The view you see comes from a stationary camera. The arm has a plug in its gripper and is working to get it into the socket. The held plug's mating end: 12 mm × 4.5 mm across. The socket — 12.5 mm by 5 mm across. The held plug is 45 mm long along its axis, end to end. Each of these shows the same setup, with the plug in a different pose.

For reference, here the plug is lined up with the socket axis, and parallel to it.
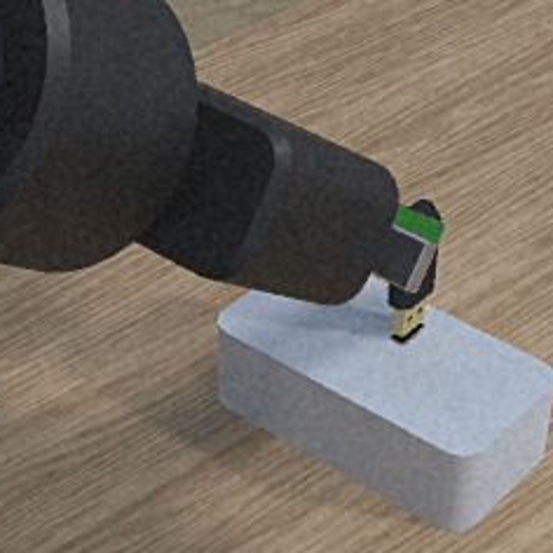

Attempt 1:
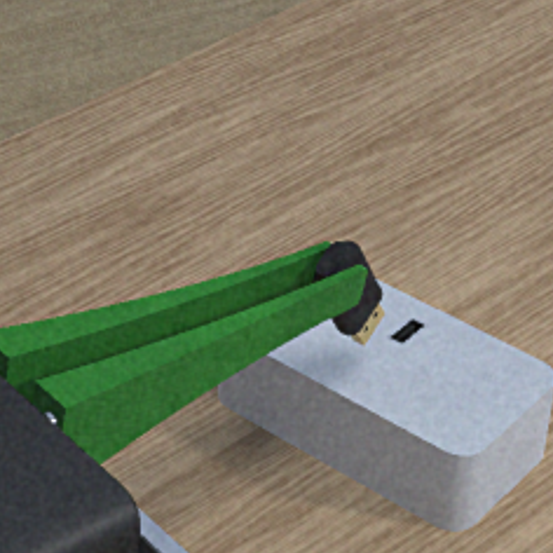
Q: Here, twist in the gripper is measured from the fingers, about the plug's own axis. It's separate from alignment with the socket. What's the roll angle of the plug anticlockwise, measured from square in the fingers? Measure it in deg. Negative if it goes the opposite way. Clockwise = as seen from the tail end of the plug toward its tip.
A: 10

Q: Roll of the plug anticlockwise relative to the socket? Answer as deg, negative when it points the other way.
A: 1

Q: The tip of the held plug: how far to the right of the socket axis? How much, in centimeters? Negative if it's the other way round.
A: -1.19

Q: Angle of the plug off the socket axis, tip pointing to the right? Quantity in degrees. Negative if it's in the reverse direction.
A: 15

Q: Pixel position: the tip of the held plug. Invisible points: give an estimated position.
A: (369,327)

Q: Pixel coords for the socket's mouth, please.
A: (407,331)

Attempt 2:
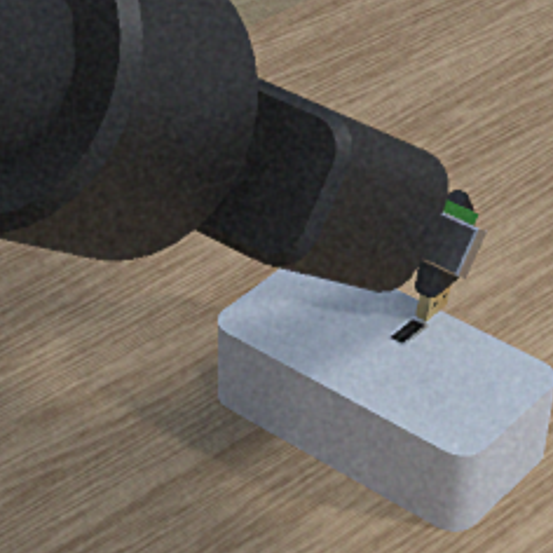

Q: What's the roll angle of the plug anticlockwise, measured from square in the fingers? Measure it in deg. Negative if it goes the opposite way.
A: 0

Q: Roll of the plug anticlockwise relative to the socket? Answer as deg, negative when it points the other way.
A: 1

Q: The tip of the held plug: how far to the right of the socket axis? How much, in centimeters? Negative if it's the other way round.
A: 0.69

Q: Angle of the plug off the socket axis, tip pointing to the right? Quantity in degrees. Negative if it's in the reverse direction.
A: -4

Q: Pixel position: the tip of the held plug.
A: (431,310)

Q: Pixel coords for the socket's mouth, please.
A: (407,331)

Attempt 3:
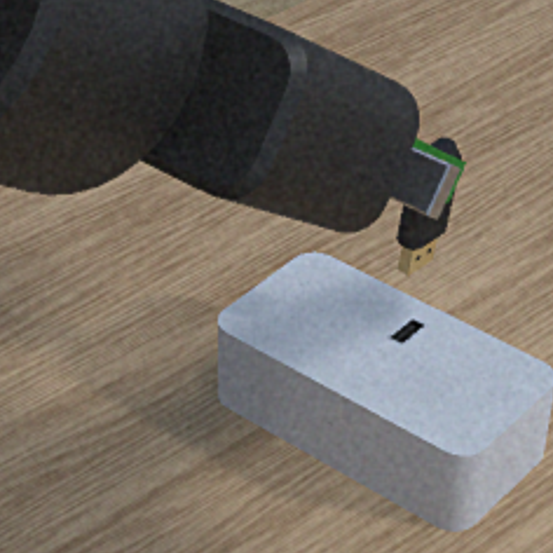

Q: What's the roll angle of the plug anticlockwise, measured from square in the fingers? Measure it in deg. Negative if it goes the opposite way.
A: -4

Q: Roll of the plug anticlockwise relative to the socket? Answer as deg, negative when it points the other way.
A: -4

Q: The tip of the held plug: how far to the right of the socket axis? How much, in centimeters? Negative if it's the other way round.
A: 0.05

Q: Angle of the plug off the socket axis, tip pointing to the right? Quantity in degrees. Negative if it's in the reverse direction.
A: -5

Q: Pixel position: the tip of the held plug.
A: (415,264)

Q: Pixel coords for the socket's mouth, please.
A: (407,331)

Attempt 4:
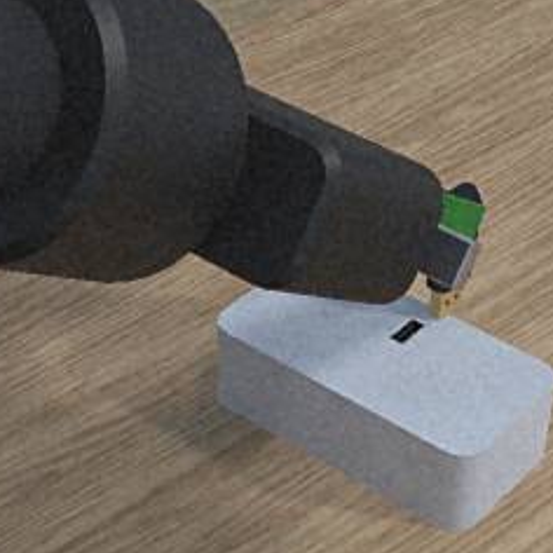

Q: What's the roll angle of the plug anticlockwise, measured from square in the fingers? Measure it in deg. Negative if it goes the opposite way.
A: 0

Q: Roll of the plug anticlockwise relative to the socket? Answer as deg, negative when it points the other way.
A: 0

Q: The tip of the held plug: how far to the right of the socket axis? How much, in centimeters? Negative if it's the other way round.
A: 1.09

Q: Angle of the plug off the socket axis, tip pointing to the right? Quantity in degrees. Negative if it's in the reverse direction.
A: -2

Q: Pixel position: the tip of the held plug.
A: (443,311)

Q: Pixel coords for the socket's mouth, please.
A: (407,331)

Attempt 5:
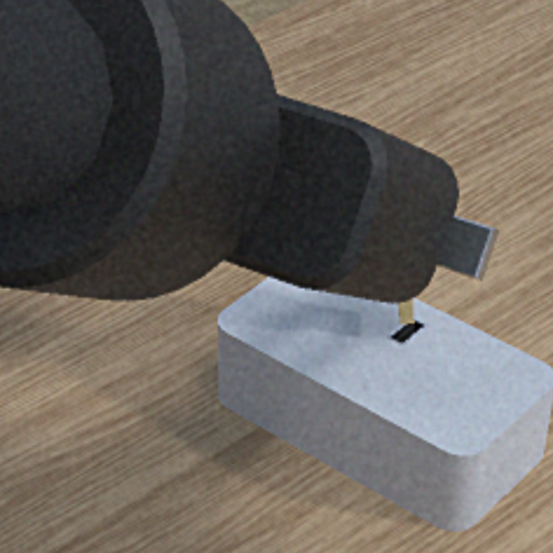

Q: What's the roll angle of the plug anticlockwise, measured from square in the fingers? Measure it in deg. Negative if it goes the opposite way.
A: 28

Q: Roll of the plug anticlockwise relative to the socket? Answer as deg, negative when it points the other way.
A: 37

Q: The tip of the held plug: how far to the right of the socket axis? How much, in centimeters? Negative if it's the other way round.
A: -0.08

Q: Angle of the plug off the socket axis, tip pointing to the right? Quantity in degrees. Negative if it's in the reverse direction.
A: 8

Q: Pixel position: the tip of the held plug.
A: (406,311)

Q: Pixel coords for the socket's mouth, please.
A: (407,331)

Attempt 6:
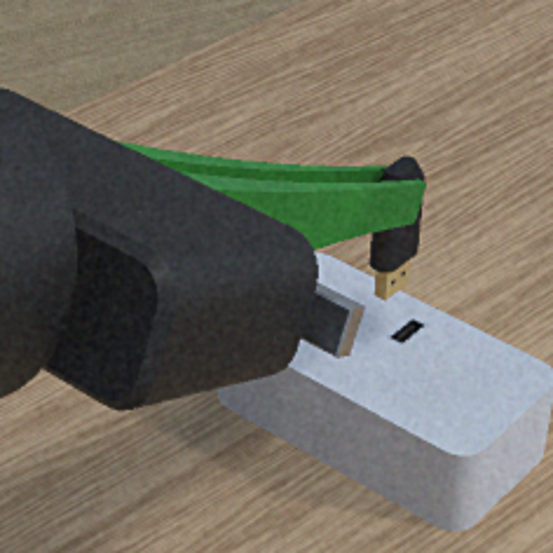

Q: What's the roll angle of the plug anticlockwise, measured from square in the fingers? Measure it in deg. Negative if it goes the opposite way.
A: 0

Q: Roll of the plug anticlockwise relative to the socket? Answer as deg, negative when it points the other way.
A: 0

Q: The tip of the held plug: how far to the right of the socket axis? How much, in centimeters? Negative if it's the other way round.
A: -0.61

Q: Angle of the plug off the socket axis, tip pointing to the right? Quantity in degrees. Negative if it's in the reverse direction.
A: 0

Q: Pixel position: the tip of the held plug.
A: (391,289)

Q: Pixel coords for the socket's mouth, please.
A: (407,331)

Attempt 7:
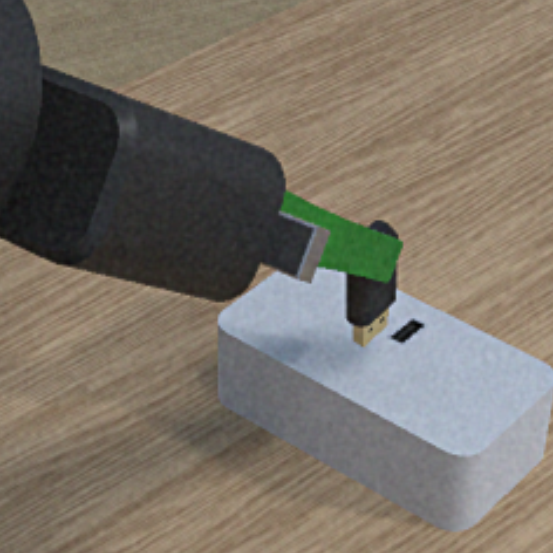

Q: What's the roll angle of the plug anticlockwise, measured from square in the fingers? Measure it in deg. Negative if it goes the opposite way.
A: -2

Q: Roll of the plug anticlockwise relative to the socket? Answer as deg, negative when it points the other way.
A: -2

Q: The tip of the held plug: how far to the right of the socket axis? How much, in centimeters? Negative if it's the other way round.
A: -1.15

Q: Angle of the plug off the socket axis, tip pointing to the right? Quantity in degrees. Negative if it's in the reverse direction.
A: 2

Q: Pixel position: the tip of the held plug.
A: (370,332)

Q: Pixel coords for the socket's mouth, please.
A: (407,331)
